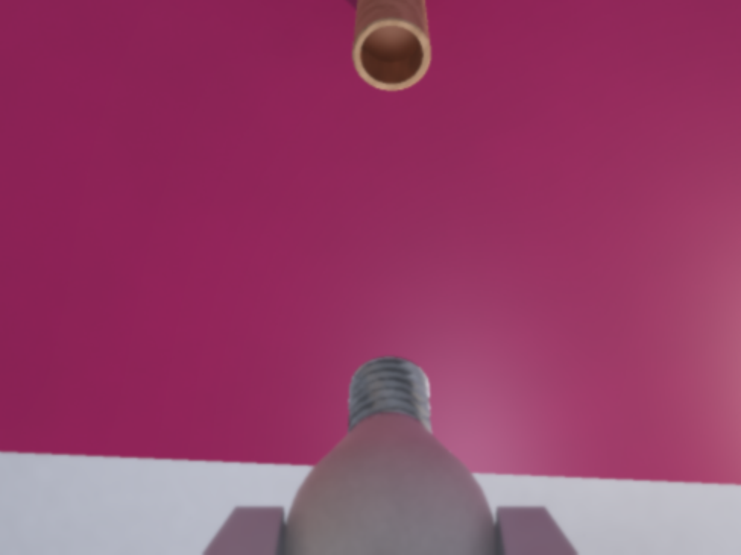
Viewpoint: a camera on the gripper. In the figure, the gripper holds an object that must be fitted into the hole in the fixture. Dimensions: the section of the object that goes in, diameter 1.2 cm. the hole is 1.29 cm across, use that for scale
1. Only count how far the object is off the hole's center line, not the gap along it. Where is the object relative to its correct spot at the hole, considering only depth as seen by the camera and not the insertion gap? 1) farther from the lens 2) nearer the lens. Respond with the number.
1
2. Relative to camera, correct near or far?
Near
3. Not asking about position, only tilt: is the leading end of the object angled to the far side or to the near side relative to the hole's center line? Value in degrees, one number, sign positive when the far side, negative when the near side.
0
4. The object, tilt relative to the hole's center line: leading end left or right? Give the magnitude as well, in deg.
0 degrees
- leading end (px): (389, 384)
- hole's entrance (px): (391, 55)
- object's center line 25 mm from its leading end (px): (390, 529)
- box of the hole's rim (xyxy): [360, 25, 423, 84]
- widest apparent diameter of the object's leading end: 77 px
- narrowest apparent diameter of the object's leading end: 59 px
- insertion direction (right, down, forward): [0.00, -0.42, 0.91]
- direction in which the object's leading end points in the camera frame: [-0.01, -0.43, 0.90]
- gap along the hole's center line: 64.8 mm
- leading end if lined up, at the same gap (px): (393, 234)
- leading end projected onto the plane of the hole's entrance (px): (388, 169)
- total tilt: 0 degrees
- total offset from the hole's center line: 26.6 mm
